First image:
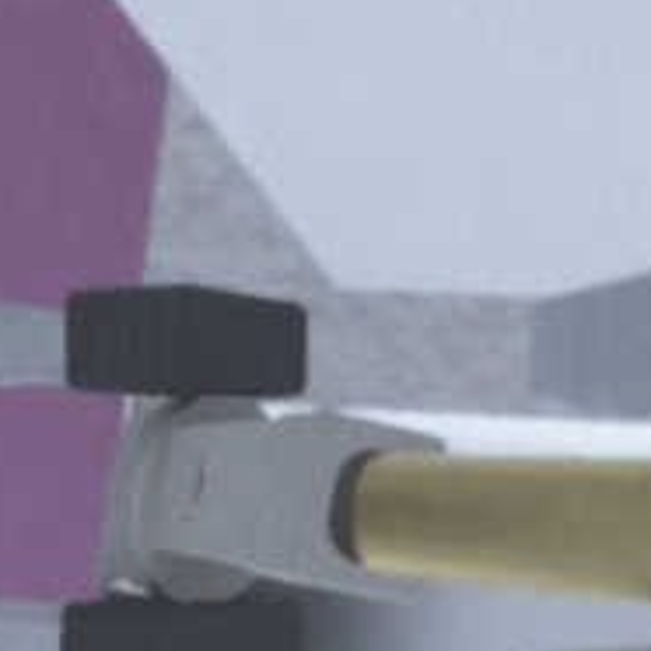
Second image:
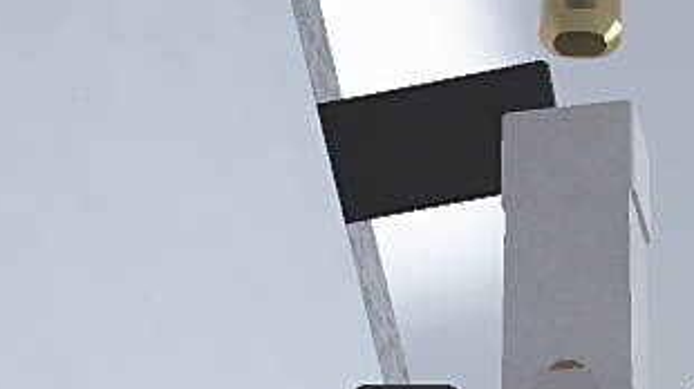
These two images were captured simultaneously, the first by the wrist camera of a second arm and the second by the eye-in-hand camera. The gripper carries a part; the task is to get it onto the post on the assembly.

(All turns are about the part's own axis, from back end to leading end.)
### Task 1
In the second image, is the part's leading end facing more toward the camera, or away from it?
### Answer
Away
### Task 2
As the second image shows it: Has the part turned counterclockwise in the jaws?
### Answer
Yes
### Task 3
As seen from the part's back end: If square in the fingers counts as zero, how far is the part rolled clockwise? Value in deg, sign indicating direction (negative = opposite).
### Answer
-11
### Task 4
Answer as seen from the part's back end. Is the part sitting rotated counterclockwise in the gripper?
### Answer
Yes
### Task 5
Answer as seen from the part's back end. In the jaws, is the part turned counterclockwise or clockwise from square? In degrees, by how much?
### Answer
Counterclockwise, 11°
